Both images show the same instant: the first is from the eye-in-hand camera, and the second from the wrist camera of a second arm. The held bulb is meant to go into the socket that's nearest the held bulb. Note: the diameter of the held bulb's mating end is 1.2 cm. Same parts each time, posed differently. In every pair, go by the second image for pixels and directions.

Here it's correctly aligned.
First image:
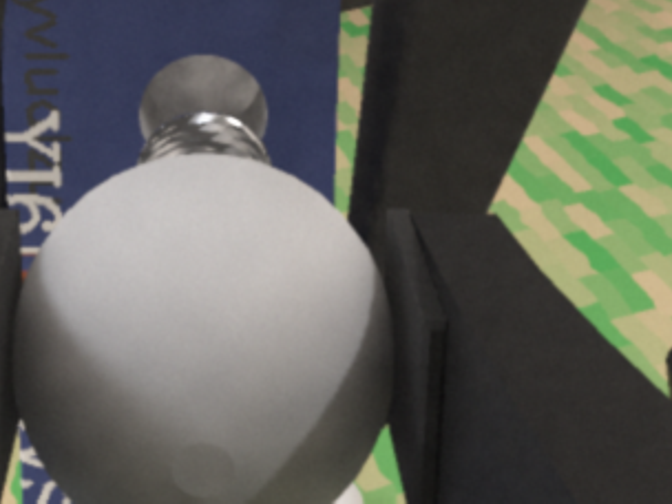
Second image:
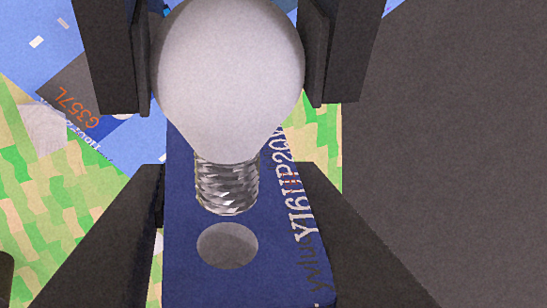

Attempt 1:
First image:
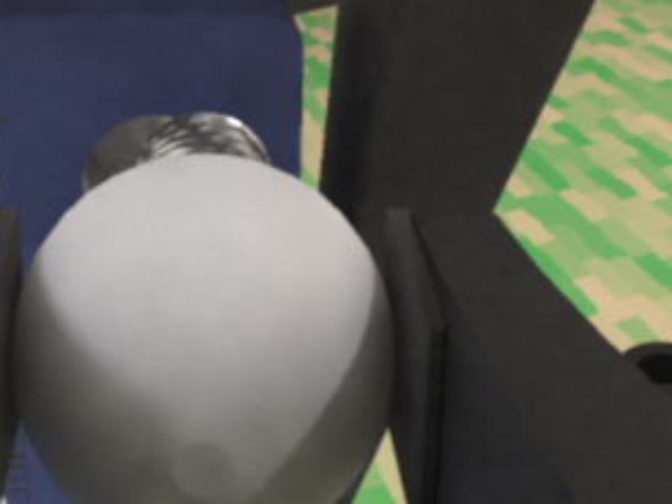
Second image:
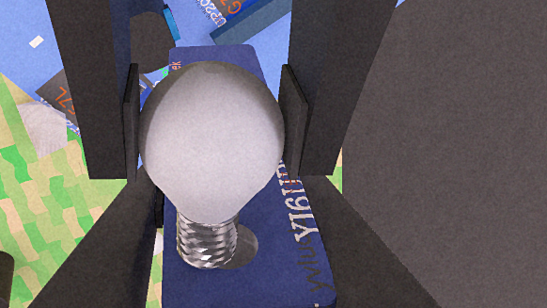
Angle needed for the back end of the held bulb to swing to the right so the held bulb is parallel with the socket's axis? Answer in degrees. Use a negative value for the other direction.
-3

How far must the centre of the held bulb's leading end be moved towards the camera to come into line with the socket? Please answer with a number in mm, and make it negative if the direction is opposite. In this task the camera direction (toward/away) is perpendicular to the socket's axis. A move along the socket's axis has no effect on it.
-1.5
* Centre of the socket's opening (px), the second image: (227, 244)

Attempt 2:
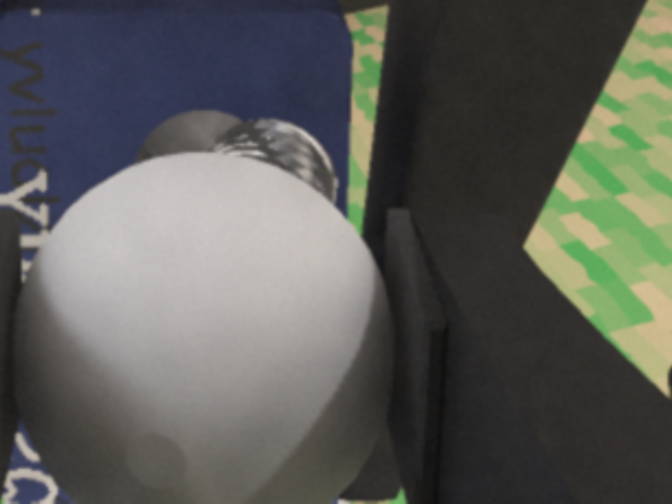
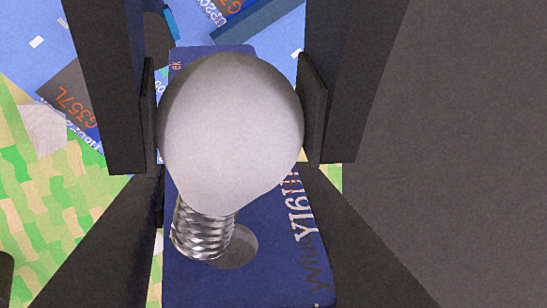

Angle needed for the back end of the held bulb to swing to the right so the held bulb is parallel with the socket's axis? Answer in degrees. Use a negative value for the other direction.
-13

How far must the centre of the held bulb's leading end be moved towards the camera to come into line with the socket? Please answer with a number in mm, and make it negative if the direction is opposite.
-1.3
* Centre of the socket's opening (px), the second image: (227, 244)

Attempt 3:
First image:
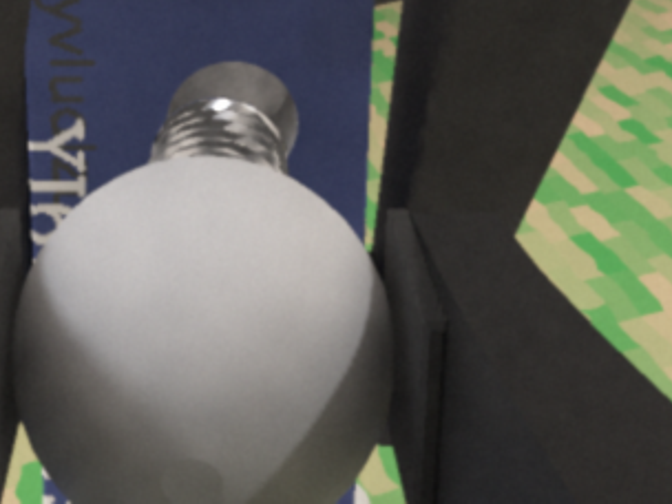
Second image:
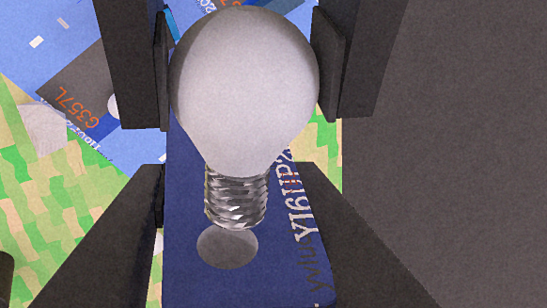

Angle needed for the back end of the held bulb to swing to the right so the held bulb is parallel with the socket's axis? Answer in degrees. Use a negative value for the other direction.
-3

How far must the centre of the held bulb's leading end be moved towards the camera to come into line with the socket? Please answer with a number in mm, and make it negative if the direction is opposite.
-0.9
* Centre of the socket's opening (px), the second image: (227, 244)

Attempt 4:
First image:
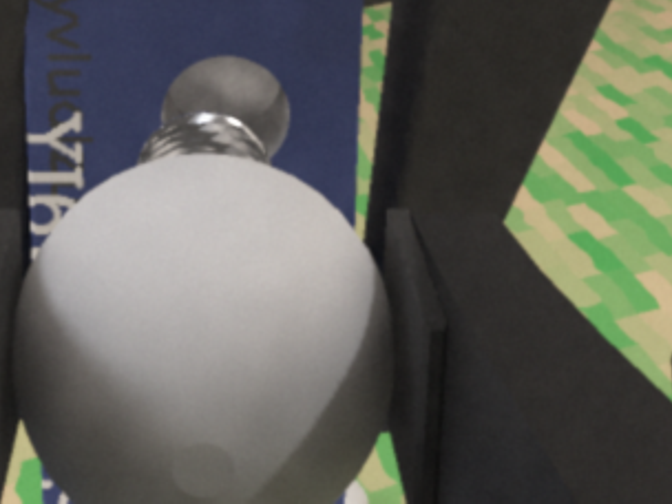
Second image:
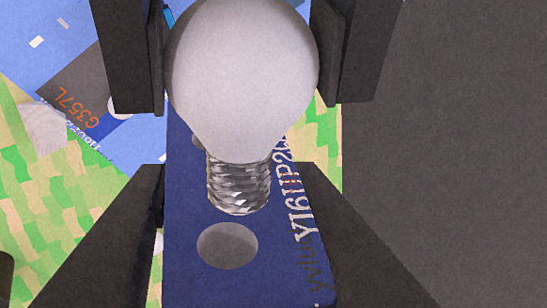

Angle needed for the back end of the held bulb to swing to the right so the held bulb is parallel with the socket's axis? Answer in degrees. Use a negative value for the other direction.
0

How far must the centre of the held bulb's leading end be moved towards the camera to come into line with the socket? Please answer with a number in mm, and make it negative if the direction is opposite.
0.1
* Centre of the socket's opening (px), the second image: (227, 244)

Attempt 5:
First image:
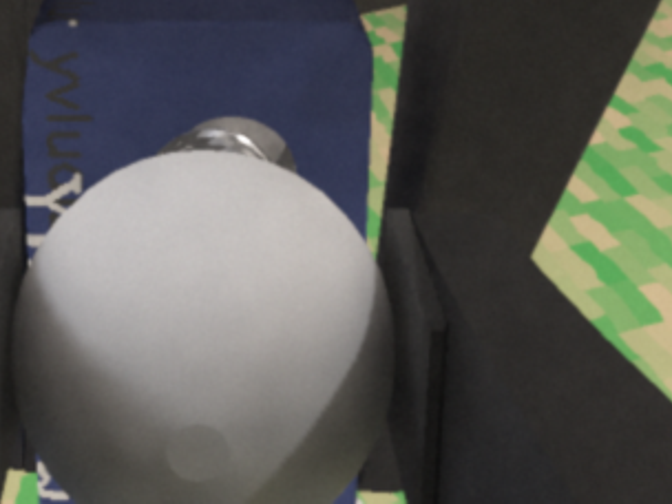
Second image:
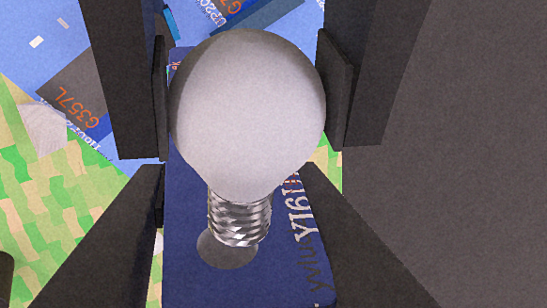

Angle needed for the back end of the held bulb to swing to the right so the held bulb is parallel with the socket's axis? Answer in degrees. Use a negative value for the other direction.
-2

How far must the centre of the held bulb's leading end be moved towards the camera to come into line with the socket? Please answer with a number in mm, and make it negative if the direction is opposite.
-2.4
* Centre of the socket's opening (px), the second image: (227, 244)
